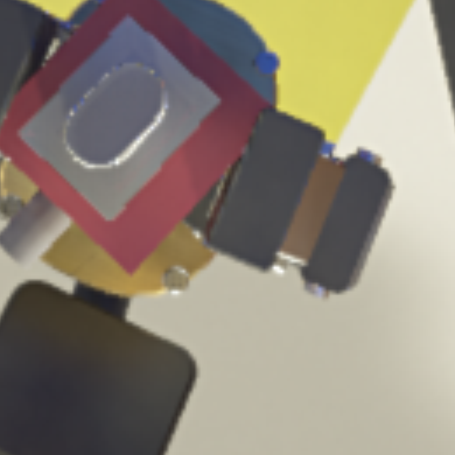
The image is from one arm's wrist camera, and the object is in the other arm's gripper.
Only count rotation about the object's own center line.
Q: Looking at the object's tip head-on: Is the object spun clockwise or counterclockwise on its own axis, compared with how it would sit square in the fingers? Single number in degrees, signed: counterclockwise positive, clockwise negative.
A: -20
